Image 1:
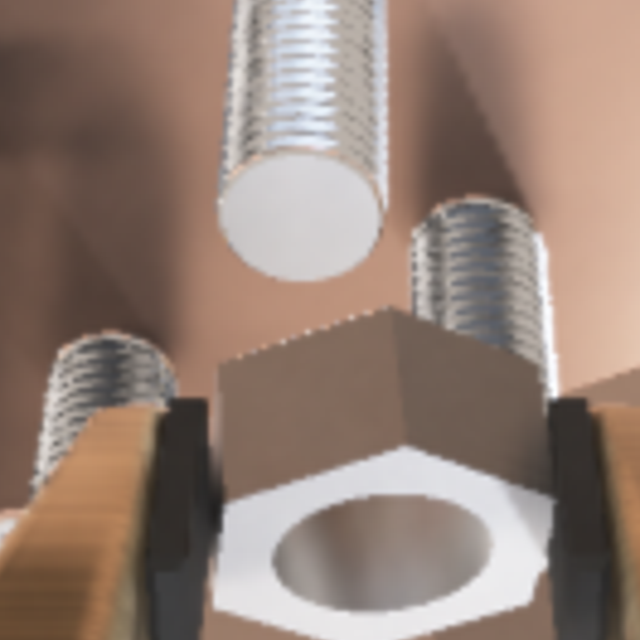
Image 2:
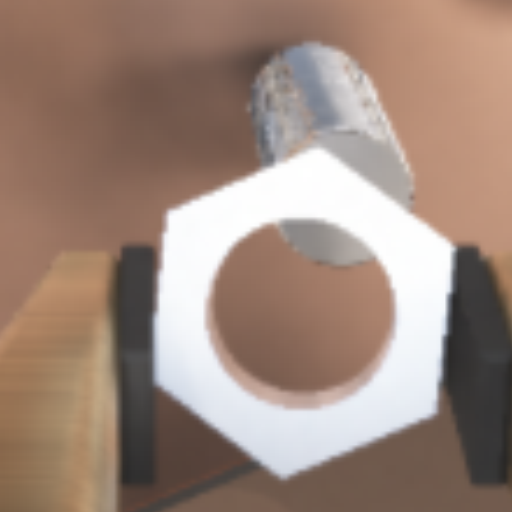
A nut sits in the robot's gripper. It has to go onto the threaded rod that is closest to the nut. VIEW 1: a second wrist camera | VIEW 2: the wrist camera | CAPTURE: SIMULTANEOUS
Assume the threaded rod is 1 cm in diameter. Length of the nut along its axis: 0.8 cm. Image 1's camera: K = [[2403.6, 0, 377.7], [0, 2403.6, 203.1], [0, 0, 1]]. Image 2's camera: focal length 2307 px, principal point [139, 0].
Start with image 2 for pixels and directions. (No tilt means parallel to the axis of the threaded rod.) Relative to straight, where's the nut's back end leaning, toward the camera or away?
It's leaning toward the camera.

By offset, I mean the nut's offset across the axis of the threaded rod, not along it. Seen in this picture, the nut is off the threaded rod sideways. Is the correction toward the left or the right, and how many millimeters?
Toward the right, 4.1 mm
